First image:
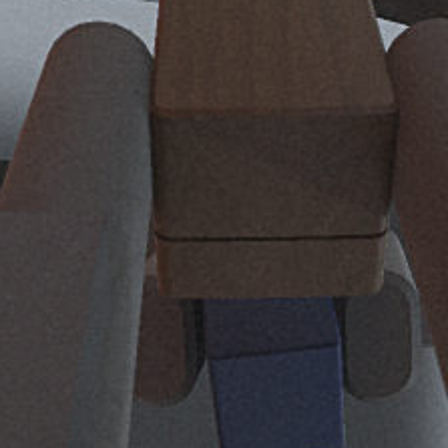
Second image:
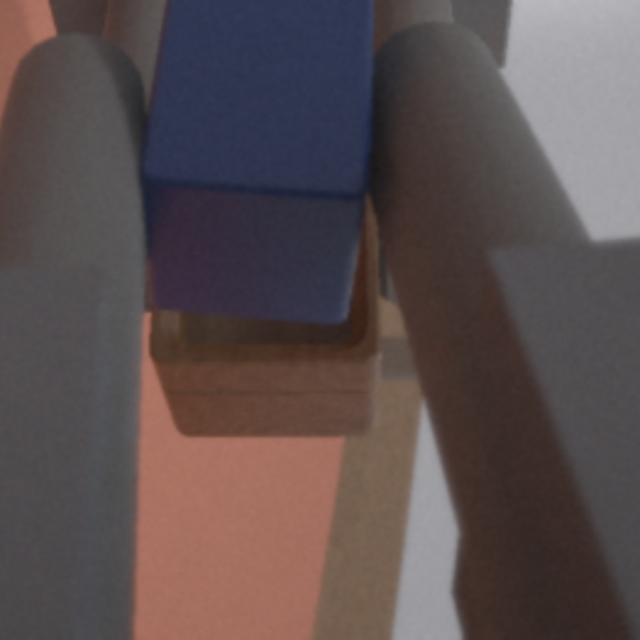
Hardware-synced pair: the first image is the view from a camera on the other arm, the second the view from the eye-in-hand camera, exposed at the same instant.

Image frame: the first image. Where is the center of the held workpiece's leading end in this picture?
(264, 288)
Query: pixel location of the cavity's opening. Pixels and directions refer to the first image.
(265, 206)
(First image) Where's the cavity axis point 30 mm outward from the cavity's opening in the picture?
(261, 354)
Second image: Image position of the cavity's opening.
(266, 227)
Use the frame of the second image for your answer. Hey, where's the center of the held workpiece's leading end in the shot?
(259, 198)
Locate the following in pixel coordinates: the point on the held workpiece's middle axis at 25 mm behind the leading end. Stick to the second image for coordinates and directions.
(264, 58)
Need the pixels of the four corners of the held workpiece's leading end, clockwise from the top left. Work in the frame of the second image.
(186, 86), (352, 98), (341, 322), (155, 307)
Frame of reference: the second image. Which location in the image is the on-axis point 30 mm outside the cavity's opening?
(251, 98)
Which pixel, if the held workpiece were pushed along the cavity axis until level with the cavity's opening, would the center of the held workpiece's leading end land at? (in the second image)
(271, 292)
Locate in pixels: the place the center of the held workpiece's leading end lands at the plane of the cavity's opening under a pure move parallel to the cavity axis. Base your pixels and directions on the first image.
(267, 167)
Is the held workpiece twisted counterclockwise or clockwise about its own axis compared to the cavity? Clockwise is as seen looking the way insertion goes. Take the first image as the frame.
clockwise
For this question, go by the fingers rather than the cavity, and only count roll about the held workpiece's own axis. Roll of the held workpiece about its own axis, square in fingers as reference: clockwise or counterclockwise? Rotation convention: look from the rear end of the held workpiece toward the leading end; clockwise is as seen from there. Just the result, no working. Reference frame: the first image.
clockwise
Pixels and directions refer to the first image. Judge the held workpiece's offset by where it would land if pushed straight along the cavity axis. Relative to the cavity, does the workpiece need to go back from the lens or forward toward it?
Forward toward the lens, 9 mm.
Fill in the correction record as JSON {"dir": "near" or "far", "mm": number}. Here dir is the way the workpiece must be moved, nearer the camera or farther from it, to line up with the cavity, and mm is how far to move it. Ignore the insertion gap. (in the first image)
{"dir": "near", "mm": 9}
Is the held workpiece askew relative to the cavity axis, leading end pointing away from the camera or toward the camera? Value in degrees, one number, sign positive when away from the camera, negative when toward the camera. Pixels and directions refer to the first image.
2
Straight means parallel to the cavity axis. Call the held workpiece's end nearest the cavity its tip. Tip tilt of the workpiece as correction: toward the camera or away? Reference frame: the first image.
As correction, the tip should be tilted 2° toward the camera.
